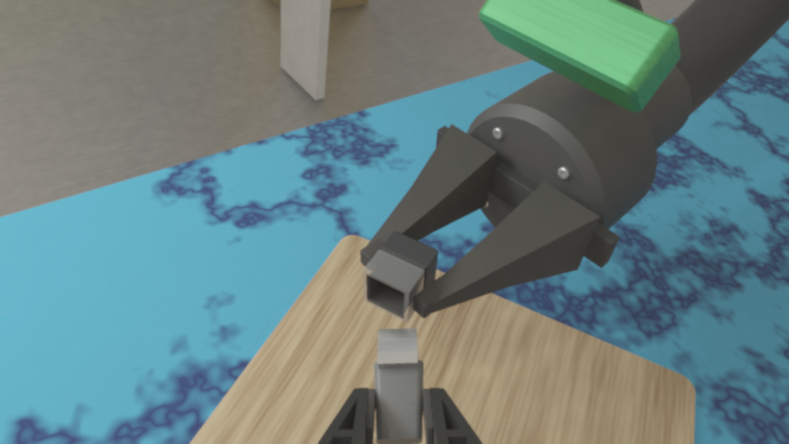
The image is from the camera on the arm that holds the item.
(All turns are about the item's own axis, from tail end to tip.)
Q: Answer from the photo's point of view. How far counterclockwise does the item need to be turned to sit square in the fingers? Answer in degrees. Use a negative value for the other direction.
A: -4
